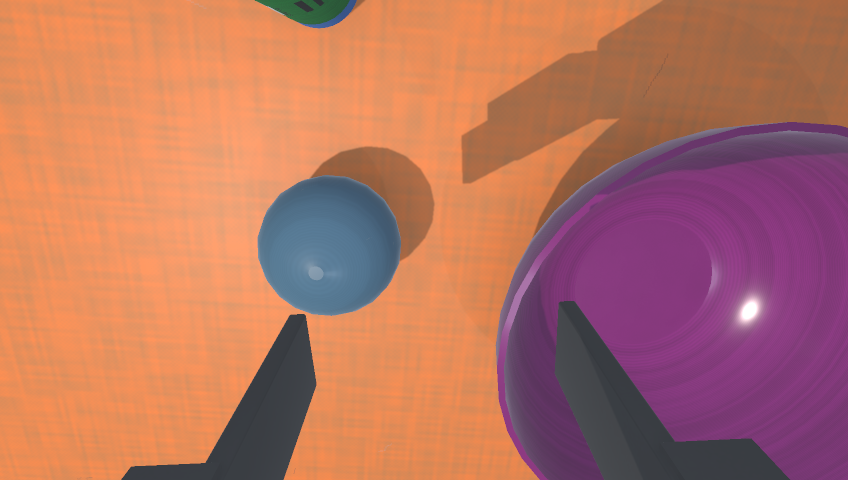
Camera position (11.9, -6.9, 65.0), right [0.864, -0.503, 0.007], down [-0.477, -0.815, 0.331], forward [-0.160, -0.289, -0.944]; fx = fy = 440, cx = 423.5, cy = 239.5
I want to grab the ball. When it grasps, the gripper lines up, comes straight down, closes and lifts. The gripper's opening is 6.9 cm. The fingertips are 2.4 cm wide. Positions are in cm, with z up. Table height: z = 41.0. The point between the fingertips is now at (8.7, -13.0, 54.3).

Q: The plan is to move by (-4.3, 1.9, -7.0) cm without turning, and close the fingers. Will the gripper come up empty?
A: Yes
